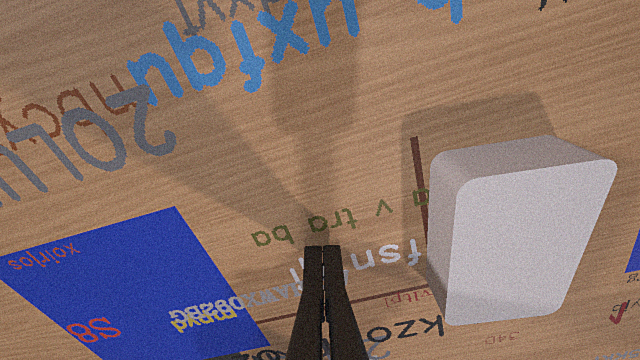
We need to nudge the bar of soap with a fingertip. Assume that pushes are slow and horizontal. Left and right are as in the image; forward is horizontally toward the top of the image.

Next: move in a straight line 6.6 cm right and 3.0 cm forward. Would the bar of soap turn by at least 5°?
Yes.
